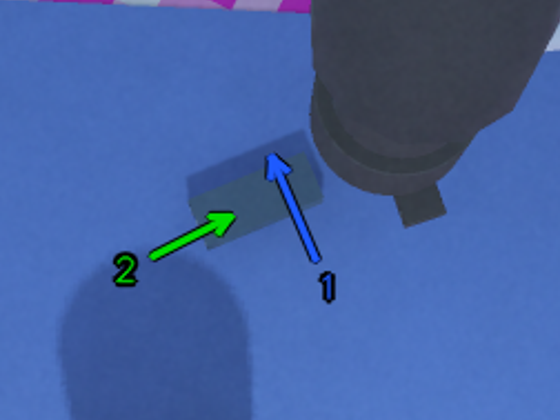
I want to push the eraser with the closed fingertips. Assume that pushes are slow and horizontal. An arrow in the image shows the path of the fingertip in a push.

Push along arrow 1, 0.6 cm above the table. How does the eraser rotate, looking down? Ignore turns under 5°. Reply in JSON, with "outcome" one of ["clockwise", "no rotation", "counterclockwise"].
{"outcome": "counterclockwise"}
